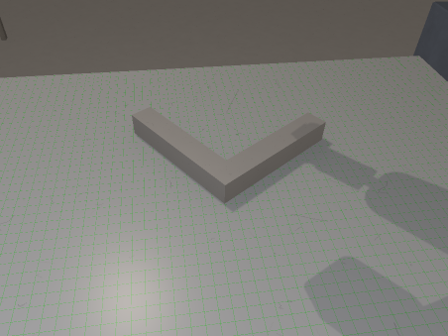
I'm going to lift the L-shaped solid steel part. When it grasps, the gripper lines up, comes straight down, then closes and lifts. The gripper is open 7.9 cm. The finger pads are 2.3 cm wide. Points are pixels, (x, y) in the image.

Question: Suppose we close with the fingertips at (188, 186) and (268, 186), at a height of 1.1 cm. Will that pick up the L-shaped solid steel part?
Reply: No
